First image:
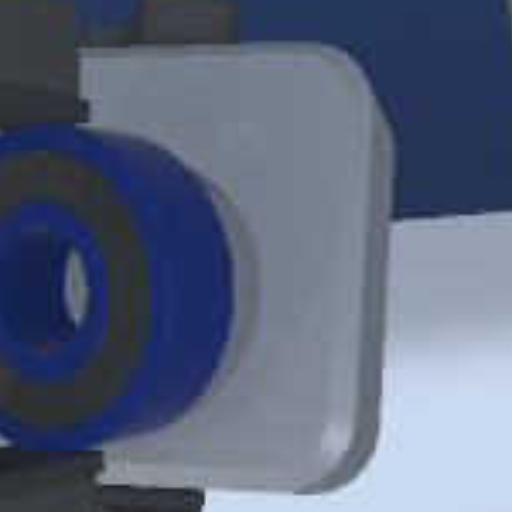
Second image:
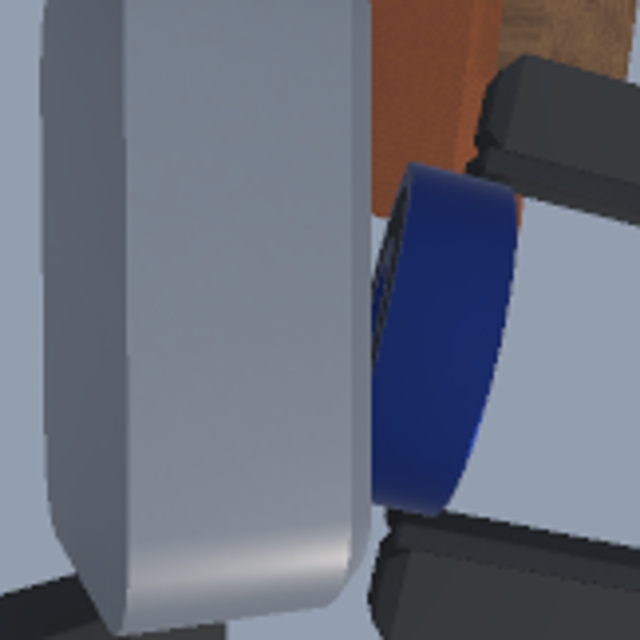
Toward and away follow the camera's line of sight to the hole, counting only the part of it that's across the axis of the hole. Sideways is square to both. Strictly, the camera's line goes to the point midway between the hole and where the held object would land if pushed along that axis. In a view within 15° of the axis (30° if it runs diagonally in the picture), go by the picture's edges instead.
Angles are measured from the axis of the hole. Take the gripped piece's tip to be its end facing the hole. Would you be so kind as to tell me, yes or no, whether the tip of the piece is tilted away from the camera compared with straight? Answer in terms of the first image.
No

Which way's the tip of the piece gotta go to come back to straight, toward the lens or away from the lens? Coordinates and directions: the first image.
Away

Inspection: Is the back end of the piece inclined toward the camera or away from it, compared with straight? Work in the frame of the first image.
The back end is inclined 10° away from the camera.

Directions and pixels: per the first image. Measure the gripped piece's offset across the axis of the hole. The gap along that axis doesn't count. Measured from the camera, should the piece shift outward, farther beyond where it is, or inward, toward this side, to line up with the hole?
Outward

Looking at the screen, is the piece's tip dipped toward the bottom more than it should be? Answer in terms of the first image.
No

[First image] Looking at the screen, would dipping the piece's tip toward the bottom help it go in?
Yes

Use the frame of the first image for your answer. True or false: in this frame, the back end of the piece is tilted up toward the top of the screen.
False
